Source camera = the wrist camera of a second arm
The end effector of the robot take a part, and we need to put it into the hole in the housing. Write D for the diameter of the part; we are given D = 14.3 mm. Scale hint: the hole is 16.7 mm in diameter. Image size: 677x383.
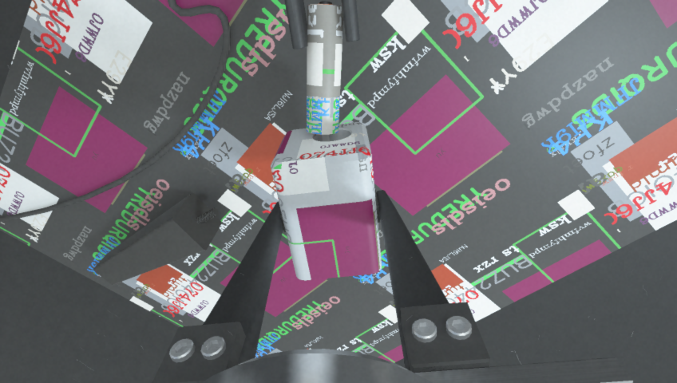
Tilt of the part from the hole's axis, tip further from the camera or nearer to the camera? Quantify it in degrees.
nearer, 4°
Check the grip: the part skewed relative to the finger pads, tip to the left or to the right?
left
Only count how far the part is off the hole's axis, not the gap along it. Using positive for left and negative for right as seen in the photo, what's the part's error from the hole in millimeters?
+4.2 mm
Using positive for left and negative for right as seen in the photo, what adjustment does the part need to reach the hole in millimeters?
-4.2 mm
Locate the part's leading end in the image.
x=322, y=131
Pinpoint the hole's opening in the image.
x=332, y=134
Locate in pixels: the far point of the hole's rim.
x=331, y=129
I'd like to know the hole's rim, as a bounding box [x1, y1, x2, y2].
[313, 128, 350, 141]
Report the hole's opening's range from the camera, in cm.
16.0 cm
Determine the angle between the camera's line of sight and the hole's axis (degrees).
72°
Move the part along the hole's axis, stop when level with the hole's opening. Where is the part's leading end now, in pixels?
x=322, y=134
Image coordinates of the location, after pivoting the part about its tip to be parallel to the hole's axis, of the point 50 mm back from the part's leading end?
x=302, y=6
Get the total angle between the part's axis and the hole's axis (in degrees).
11°
